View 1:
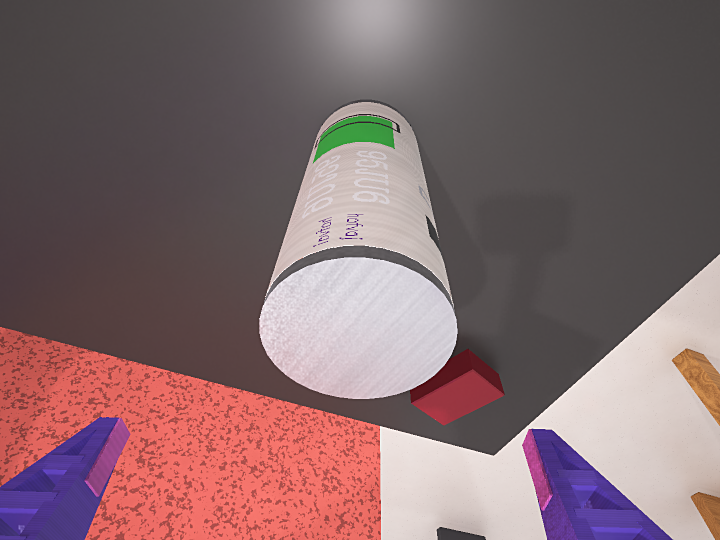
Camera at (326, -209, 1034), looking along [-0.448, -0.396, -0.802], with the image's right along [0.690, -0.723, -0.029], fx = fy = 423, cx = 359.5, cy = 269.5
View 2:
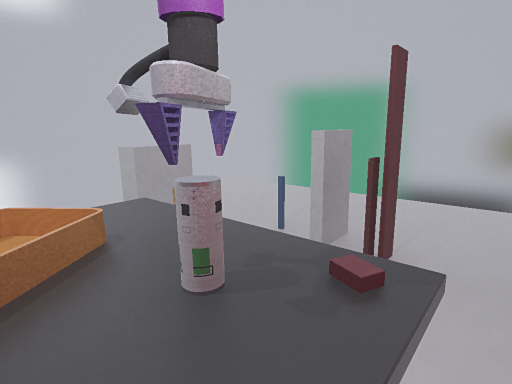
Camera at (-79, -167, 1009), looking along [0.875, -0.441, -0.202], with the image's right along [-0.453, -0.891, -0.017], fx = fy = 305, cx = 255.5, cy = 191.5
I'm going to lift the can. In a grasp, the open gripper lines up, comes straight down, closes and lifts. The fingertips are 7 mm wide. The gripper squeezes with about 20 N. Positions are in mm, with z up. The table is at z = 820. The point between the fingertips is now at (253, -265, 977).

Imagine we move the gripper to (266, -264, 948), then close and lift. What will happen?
It's held firmly, and lifts cleanly.

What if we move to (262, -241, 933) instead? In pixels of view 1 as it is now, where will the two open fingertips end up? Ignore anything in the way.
(135, 244) and (463, 250)

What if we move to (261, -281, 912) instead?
(261, 280) and (520, 285)
